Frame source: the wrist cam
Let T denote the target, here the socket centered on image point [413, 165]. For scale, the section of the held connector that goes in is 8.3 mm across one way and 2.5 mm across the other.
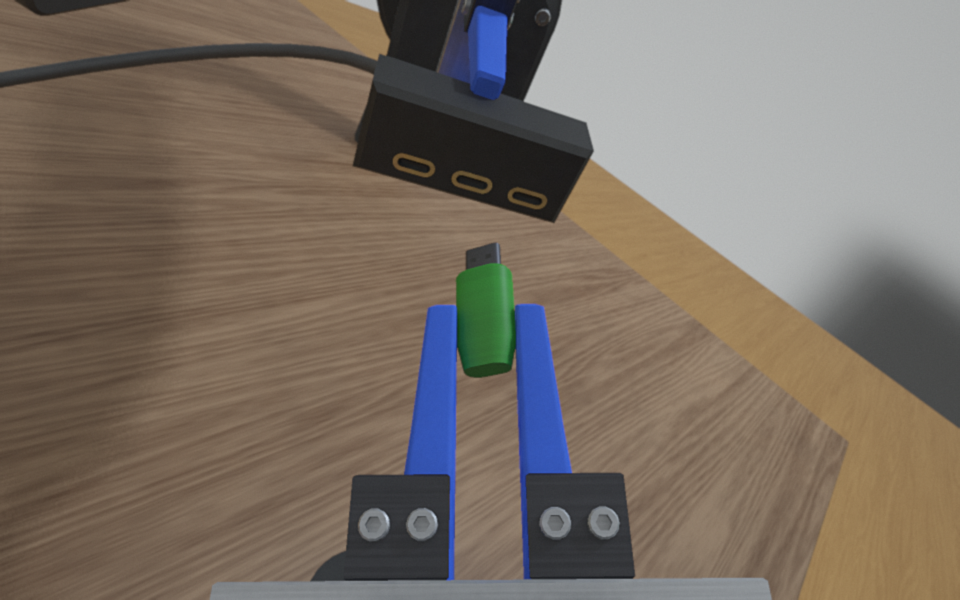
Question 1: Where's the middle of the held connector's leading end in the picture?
(482, 248)

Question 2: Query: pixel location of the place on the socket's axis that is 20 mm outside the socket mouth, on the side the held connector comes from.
(407, 213)

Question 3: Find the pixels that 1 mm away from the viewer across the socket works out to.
3.4

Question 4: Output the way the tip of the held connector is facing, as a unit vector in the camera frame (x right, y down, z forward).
[-0.03, -0.87, 0.49]

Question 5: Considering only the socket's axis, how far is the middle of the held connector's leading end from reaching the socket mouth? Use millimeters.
27.4 mm

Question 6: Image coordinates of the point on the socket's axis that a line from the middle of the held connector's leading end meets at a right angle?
(405, 234)

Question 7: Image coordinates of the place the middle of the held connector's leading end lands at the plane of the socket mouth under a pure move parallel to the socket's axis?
(481, 178)

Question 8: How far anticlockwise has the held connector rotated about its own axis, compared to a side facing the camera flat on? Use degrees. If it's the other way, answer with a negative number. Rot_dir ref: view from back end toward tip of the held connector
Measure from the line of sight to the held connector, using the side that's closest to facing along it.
+22

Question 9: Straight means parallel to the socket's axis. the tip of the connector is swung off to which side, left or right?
left

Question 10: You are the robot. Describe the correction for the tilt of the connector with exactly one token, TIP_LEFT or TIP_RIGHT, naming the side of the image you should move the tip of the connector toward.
TIP_RIGHT

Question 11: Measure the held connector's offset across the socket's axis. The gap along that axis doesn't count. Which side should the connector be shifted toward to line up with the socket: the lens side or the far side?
the lens side

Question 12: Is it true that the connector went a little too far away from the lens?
Yes

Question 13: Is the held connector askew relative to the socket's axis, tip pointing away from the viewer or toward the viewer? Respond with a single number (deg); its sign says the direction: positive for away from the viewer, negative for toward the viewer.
-15

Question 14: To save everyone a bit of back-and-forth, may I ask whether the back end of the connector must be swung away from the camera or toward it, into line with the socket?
Toward

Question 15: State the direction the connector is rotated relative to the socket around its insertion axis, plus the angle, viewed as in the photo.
counterclockwise, 44°

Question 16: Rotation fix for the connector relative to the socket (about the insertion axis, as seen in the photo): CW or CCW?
CW

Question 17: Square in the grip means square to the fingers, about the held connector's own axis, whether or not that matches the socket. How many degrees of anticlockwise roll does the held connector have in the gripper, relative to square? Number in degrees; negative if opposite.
+23

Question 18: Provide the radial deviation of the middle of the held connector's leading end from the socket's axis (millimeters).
17.4 mm
